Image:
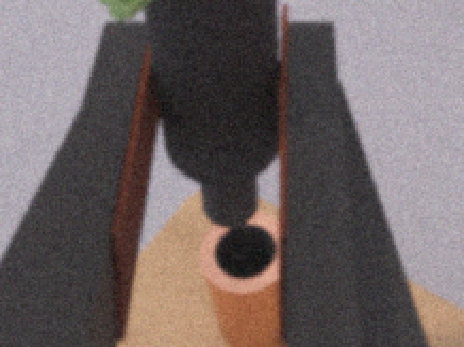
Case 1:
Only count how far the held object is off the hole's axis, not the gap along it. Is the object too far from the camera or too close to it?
Too close to the camera, by 1 mm.
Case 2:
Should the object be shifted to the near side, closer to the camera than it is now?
No
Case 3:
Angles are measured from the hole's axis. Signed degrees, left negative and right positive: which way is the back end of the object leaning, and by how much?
+4°
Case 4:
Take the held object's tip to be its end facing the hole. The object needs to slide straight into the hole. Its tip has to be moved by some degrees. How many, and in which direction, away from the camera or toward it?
4 degrees, toward the camera.
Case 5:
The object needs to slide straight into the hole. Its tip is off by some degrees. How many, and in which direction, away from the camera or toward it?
4 degrees, away from the camera.
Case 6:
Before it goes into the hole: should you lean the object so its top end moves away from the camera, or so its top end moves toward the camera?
away
